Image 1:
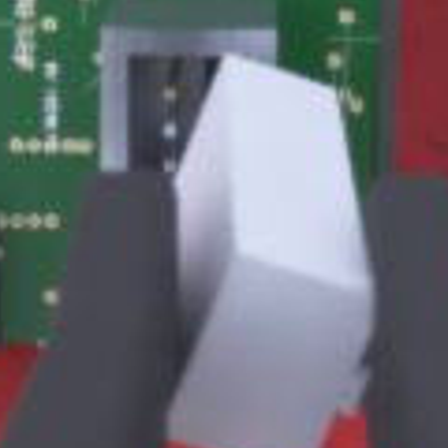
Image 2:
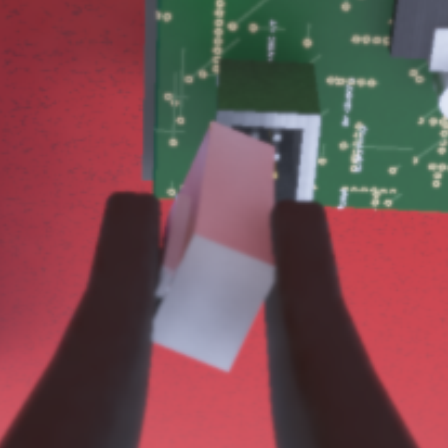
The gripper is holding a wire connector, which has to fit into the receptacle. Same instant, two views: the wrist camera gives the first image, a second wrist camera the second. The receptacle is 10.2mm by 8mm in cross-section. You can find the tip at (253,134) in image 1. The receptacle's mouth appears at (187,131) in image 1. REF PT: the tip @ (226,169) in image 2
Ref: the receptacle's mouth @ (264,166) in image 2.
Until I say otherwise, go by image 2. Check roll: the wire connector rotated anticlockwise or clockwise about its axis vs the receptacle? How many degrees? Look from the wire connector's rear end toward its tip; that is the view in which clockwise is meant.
Clockwise, 20°
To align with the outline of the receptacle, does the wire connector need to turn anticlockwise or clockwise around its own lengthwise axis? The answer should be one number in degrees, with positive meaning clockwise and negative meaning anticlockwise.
-20
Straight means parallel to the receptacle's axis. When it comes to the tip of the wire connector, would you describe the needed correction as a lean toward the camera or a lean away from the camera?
Toward
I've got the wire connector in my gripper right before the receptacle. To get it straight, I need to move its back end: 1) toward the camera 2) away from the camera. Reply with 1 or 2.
2
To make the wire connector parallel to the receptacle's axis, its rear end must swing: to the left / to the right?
Right
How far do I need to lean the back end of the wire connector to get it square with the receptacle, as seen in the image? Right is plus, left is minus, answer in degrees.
2°
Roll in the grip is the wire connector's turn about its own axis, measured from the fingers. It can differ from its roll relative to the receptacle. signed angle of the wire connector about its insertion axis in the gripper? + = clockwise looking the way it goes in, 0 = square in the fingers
+20°
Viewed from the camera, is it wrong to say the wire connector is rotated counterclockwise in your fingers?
Yes
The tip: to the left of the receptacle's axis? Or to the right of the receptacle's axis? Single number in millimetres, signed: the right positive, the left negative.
-4.4
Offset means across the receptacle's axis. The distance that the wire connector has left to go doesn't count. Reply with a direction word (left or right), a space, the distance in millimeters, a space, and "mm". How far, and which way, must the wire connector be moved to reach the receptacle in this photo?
right 4.4 mm
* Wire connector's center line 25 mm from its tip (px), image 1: (268,327)
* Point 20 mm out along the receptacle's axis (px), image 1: (171,225)
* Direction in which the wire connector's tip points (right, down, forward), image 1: [-0.04, -0.32, 0.95]
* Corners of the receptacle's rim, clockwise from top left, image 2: (232,125), (303,128), (296,205), (227,202)
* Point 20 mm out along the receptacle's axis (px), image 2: (269,277)
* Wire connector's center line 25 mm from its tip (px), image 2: (214,280)
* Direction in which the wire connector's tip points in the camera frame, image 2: [0.05, -0.32, 0.95]
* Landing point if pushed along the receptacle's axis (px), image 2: (226,165)
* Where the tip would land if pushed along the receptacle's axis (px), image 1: (254,130)
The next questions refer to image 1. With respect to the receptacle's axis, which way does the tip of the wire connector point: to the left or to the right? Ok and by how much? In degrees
Left, 3°
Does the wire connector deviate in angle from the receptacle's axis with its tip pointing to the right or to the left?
Left
